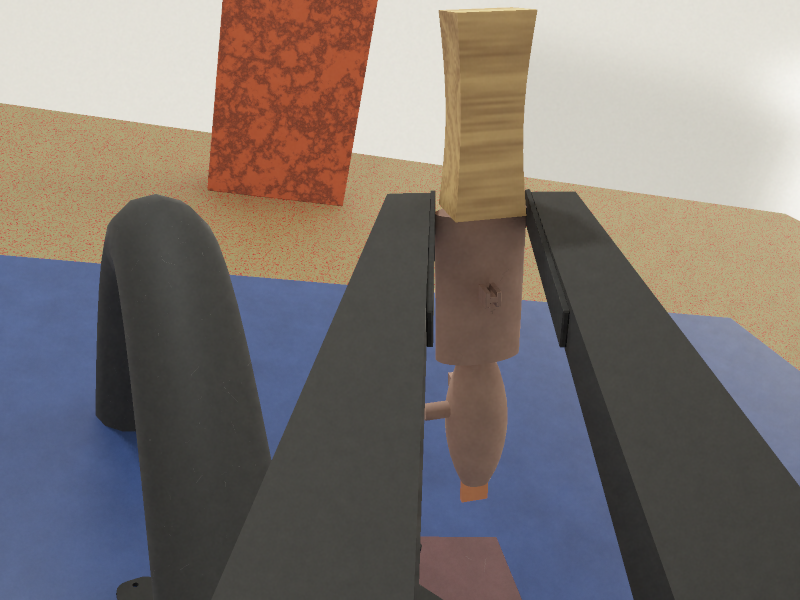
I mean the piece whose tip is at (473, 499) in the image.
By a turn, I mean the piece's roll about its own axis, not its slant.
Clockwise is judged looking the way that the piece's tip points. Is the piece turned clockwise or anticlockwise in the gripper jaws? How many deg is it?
anticlockwise, 15°

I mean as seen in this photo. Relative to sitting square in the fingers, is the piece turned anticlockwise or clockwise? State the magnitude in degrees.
anticlockwise, 15°
